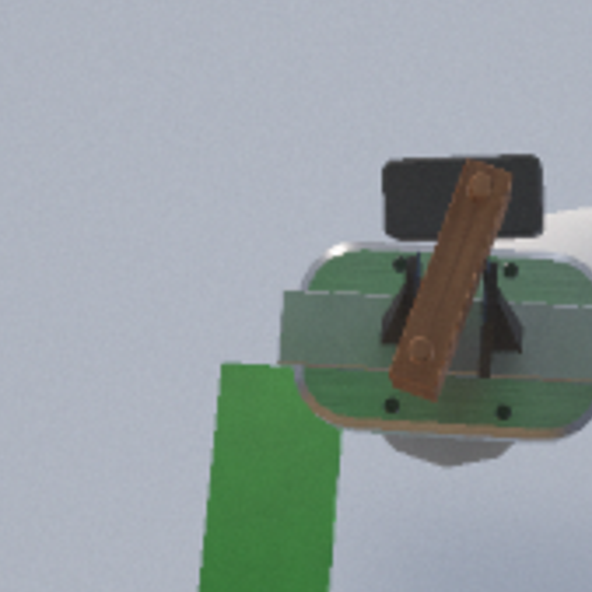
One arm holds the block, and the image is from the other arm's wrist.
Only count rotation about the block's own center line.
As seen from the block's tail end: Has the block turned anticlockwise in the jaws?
Yes

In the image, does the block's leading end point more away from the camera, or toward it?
Toward
